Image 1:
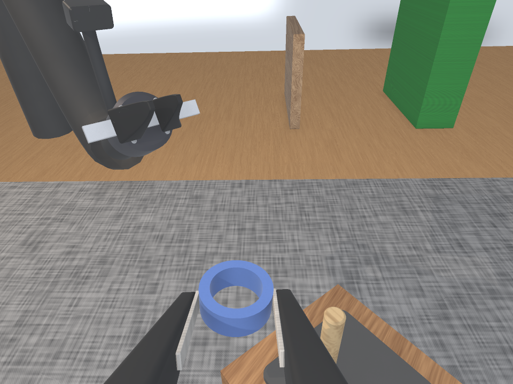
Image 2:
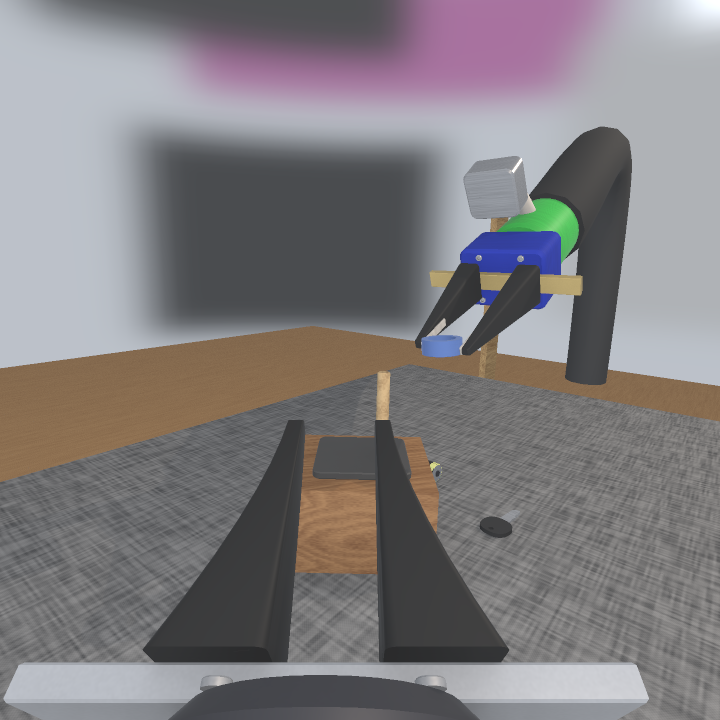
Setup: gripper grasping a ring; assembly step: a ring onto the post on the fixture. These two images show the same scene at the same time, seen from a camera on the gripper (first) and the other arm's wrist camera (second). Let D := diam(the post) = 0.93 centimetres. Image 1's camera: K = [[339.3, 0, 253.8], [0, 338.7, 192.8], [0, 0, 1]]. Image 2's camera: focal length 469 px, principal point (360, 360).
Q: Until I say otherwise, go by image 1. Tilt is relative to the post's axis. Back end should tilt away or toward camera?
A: toward

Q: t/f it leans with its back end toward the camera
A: false

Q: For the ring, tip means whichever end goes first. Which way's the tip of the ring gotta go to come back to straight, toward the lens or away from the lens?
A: Away

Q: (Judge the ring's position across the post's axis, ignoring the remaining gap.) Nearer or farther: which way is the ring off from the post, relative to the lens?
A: Nearer

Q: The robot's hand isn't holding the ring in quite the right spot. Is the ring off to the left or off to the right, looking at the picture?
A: It's off to the left.

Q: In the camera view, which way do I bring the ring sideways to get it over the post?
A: To the right

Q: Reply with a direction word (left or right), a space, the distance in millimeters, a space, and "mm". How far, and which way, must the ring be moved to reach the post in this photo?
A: right 39.6 mm

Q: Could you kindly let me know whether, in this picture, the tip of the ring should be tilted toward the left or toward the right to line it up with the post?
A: The tip should be tilted toward the right.
